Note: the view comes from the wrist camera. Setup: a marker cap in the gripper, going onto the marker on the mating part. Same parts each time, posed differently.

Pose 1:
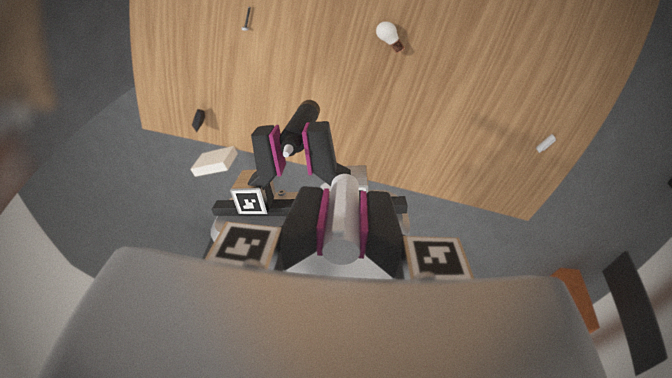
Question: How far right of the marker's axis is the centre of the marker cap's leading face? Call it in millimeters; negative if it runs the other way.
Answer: 27.6
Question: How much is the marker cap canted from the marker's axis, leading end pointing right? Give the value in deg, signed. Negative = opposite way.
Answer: 0
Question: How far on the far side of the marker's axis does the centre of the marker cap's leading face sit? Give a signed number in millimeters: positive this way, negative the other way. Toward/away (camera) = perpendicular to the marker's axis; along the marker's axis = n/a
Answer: 4.3
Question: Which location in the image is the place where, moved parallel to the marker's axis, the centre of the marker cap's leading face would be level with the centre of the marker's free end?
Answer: (345, 179)

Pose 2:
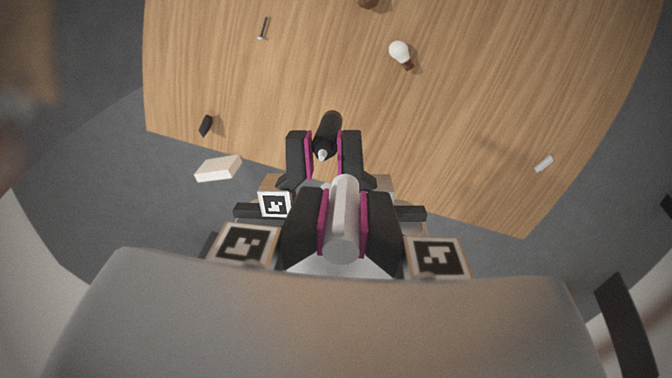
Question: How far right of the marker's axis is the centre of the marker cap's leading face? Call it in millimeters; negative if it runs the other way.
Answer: 12.1
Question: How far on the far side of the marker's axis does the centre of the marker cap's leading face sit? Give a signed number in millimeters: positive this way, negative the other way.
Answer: 6.4
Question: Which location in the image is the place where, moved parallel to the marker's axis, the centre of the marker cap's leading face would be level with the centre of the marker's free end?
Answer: (346, 175)
